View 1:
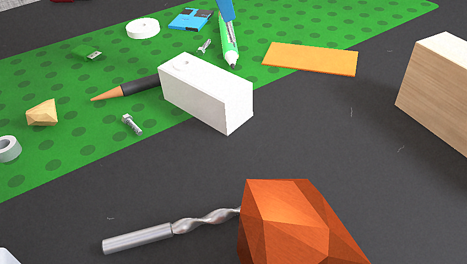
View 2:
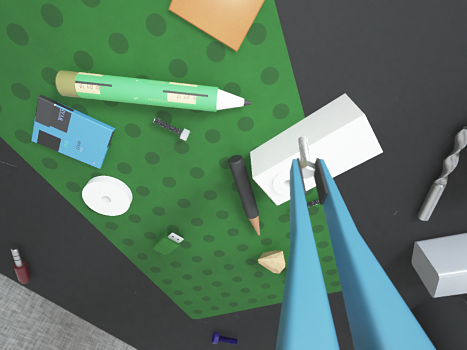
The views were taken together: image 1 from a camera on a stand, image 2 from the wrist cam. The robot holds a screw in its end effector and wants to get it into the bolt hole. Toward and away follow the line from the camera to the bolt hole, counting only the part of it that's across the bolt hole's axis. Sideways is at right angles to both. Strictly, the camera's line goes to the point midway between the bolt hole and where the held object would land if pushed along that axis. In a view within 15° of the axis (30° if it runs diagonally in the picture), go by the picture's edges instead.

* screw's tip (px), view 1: [233, 41]
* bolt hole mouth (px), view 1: [184, 62]
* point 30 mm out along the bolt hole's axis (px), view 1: [179, 29]
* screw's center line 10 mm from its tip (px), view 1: [230, 30]
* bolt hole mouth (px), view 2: [288, 184]
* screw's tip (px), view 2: [302, 139]
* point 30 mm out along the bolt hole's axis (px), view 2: [296, 216]
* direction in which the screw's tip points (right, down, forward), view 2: [0.10, -0.73, 0.68]
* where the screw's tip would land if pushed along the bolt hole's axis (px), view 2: [298, 128]
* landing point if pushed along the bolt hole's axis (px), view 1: [233, 55]
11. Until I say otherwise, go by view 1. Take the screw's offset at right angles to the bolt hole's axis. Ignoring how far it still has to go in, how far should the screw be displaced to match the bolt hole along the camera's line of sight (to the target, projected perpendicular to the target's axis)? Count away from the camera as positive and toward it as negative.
-3 mm
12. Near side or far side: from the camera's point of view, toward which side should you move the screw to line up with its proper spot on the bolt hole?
Near side
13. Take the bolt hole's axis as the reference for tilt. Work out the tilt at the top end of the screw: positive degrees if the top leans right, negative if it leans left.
-10.4°
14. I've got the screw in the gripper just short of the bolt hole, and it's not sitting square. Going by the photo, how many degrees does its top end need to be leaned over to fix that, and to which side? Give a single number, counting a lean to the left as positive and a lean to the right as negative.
-10.4°
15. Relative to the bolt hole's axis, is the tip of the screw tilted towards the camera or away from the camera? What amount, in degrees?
5.1° towards
